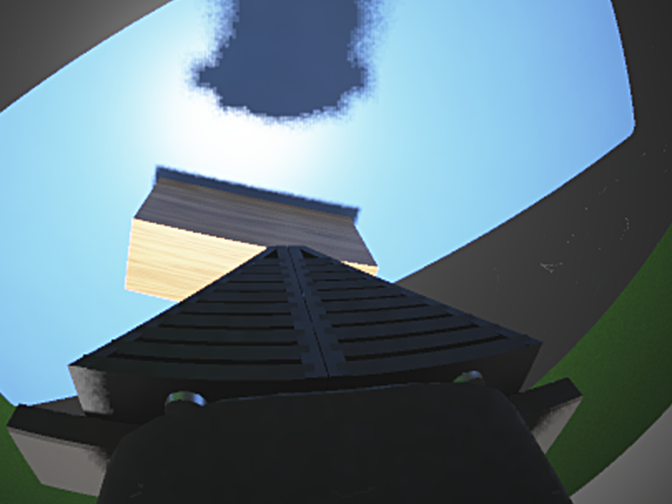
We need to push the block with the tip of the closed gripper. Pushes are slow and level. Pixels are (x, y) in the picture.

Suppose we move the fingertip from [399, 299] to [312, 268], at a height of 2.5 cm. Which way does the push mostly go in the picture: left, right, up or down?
left

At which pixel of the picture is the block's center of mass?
[250, 251]

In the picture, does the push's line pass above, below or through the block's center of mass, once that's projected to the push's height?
Through it

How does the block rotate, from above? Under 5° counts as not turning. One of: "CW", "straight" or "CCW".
straight
